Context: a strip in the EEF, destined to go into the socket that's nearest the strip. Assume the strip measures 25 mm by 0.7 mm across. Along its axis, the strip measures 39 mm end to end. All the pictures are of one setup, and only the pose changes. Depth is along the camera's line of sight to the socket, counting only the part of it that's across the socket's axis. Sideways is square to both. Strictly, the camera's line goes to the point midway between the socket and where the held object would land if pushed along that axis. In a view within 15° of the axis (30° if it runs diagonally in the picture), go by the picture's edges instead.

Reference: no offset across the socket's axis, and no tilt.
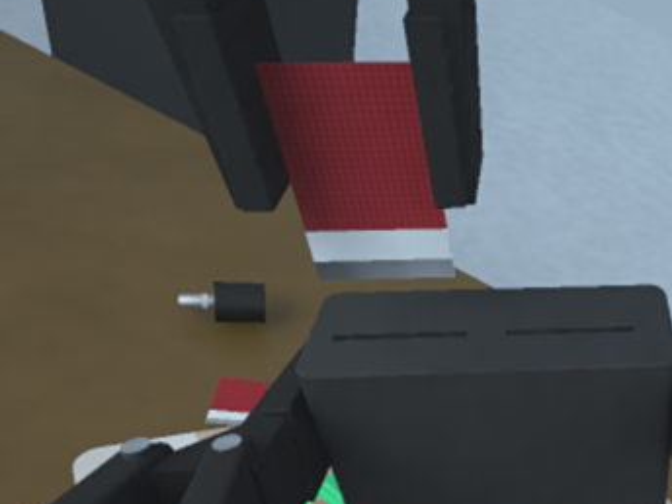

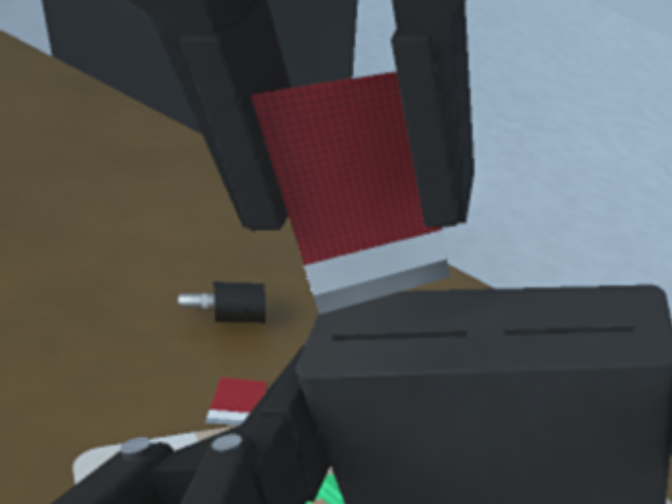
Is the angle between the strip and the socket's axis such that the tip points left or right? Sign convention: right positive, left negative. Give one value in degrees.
0
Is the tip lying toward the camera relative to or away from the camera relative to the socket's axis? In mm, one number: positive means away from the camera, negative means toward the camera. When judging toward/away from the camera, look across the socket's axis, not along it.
-2.7
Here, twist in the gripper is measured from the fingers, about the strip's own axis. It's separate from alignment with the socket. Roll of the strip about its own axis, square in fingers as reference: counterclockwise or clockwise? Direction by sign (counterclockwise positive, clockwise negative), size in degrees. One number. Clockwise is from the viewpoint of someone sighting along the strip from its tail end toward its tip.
27

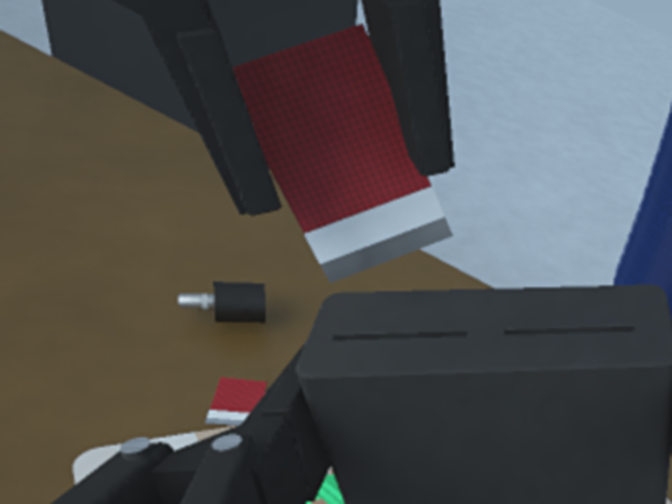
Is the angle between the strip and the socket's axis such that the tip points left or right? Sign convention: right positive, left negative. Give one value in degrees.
13
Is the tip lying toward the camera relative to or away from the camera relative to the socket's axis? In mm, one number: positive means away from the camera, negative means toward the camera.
5.1
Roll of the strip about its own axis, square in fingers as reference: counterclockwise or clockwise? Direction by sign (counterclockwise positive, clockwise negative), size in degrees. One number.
-9

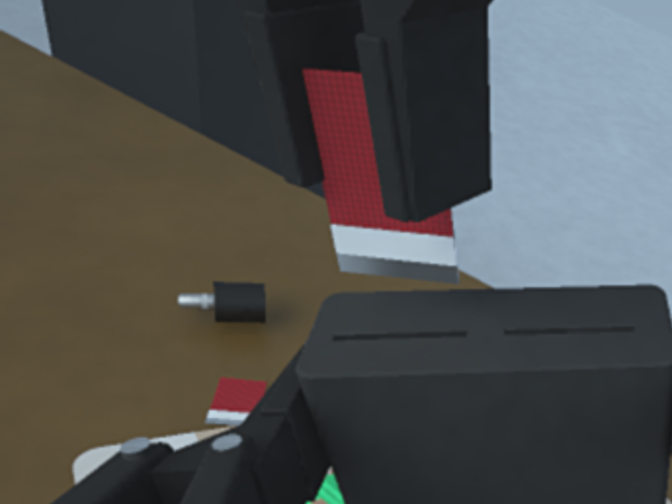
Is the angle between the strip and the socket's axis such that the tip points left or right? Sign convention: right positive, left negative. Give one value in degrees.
-3
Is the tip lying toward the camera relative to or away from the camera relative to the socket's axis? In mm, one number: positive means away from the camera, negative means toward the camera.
8.8
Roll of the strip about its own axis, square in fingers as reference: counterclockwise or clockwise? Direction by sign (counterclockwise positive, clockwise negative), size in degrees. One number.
23
